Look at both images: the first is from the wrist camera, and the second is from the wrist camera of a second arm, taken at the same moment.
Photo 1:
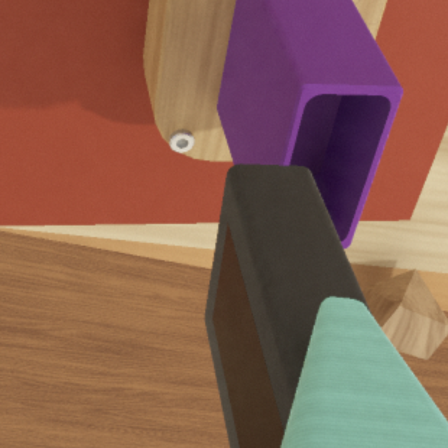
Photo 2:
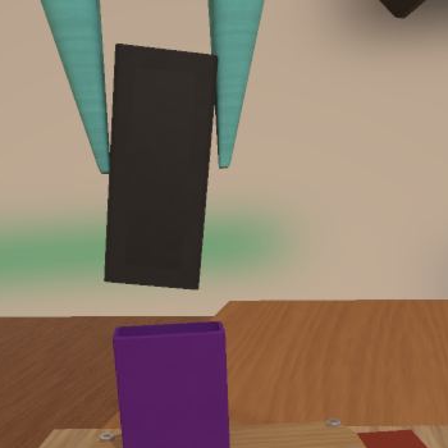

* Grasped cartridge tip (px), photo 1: (255, 249)
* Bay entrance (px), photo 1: (327, 175)
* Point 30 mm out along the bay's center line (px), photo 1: (396, 341)
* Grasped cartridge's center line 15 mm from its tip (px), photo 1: (277, 324)
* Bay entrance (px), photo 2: (168, 329)
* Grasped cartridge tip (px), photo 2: (151, 284)
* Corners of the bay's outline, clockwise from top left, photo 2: (119, 327), (217, 321), (220, 331), (117, 337)
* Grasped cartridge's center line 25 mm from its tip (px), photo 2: (158, 190)
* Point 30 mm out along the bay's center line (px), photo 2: (160, 213)
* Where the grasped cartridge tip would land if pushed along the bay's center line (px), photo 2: (154, 320)
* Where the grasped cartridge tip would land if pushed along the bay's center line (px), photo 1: (239, 197)

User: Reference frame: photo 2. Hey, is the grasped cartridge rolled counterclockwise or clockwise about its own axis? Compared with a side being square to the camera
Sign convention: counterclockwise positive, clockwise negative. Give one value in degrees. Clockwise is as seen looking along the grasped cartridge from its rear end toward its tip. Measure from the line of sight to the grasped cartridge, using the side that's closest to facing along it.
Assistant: 0

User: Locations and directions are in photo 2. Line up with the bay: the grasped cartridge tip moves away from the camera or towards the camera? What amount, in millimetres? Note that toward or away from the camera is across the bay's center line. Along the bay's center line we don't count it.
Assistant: 12 mm towards

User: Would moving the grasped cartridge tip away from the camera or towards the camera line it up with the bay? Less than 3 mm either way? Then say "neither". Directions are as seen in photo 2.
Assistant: Towards

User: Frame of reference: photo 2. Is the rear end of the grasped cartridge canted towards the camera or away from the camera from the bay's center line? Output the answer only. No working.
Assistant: Away

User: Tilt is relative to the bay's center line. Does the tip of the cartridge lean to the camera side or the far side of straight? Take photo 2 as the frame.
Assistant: It leans to the camera side, by 3°.

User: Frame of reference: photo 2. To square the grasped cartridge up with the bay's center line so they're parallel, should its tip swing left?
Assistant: No

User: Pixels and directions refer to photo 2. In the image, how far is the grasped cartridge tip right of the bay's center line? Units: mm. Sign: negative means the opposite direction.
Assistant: -4

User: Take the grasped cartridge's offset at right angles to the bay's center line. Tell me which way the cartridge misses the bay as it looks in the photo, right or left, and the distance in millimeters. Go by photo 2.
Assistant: Left, 4 millimeters
